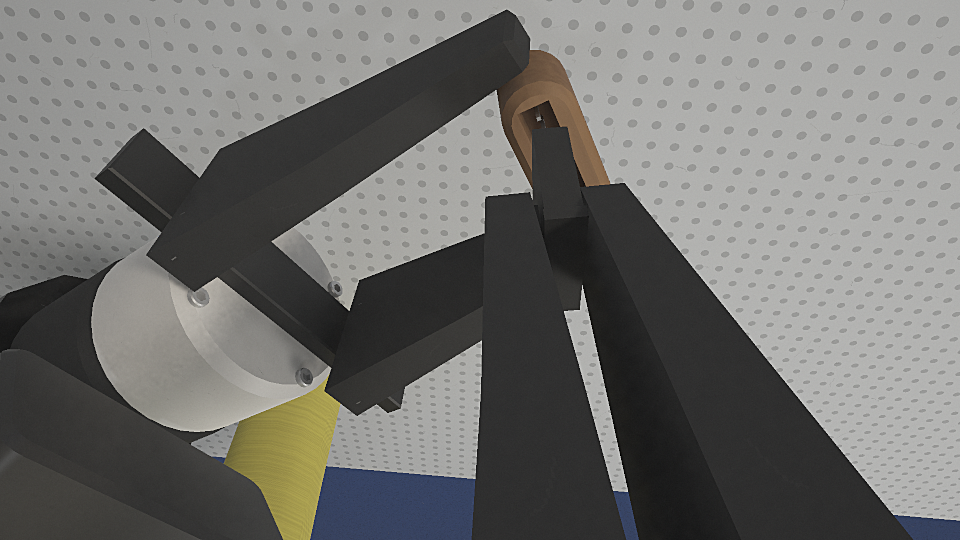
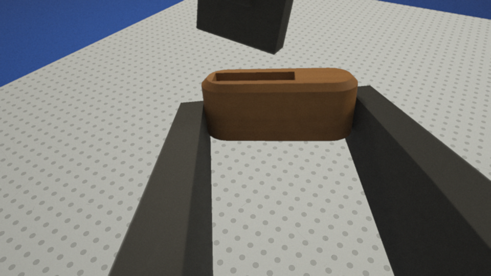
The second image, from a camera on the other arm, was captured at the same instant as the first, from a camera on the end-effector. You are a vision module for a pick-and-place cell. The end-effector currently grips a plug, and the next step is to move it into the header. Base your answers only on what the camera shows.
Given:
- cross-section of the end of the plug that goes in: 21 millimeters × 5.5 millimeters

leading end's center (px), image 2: (239, 38)
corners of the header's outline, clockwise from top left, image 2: (215, 72), (294, 71), (295, 80), (211, 81)
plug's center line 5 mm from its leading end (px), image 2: (241, 17)
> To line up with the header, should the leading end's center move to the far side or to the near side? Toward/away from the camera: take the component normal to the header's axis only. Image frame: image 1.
far side
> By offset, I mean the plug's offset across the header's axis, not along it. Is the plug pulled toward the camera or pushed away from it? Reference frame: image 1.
pulled
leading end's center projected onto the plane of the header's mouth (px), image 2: (241, 78)
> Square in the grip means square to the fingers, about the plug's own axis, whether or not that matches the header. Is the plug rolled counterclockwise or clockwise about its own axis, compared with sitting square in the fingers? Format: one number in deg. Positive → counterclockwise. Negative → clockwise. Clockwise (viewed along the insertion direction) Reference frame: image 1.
0
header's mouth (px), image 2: (253, 76)
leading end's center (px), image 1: (548, 176)
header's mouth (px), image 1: (555, 156)
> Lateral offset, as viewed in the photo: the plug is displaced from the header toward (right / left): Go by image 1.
Left
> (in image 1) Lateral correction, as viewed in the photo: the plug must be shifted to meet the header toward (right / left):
Right
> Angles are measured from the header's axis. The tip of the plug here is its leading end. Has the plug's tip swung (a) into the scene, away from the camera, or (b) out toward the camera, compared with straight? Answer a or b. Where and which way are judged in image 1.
b
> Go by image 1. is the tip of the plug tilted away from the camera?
no
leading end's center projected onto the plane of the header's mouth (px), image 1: (541, 146)
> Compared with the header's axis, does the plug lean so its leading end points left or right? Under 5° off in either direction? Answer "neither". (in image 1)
neither
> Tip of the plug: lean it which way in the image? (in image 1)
Left
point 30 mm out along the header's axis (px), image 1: (582, 258)
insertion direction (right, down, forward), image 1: [-0.05, -0.65, 0.76]
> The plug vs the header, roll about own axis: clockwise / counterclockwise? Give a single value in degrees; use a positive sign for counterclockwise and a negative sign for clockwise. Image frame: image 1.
-21
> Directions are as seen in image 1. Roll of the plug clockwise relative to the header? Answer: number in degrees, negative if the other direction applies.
21
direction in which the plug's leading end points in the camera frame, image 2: [-0.15, 0.77, 0.63]
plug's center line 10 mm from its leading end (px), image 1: (555, 220)
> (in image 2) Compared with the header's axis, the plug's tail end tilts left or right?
right
